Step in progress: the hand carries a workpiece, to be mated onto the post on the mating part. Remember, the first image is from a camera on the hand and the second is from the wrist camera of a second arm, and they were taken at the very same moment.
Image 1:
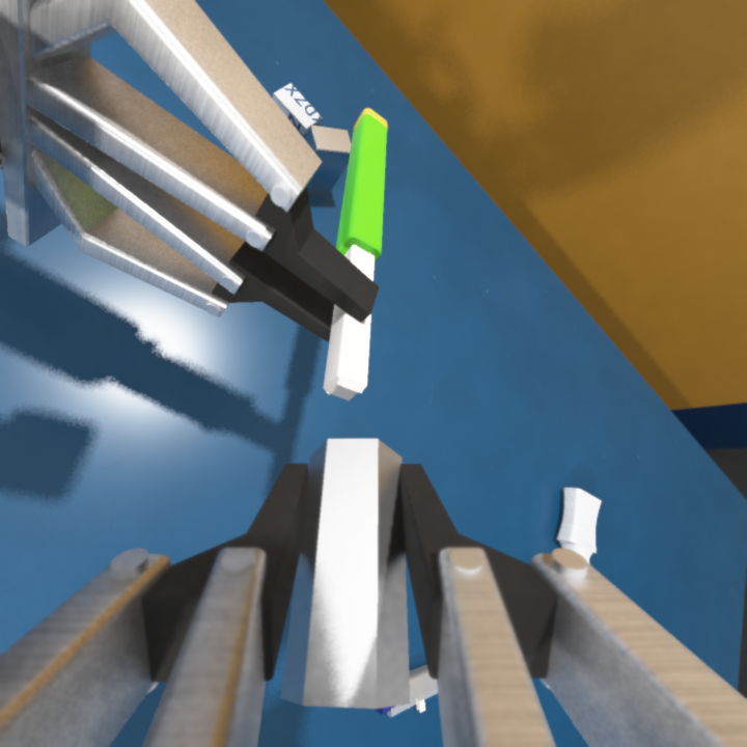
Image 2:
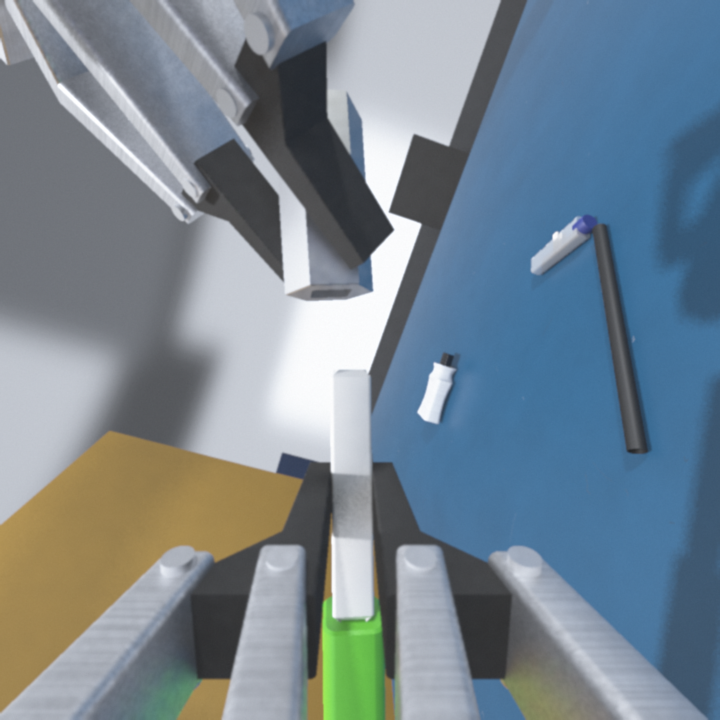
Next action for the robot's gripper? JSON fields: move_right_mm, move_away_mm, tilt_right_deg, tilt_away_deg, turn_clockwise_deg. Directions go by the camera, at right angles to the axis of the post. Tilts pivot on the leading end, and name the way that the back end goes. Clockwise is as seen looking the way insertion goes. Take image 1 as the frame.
{"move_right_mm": -4.4, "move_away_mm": 2.8, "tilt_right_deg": -1, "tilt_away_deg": 3, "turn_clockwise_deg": 6}

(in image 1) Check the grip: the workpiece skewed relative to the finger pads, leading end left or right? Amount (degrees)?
Right, 1.9 deg
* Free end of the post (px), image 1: (344, 393)
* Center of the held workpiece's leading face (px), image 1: (355, 455)
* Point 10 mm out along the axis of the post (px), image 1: (341, 425)
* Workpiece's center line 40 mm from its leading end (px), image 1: (346, 658)
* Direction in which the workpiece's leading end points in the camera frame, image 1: [0.03, -0.80, 0.60]
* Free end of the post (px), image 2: (349, 369)
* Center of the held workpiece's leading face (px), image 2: (330, 293)
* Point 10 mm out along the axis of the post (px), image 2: (349, 328)
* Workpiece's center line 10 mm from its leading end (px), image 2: (327, 255)
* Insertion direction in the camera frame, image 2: [0.01, 1.00, -0.03]
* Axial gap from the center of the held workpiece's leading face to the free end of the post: 0.019 m
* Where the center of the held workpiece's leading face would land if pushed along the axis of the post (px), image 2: (331, 369)
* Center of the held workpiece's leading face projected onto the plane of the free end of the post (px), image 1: (360, 389)

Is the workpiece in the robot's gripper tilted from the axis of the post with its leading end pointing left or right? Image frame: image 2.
Right

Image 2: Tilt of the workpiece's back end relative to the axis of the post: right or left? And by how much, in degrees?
Left, 3.1 deg
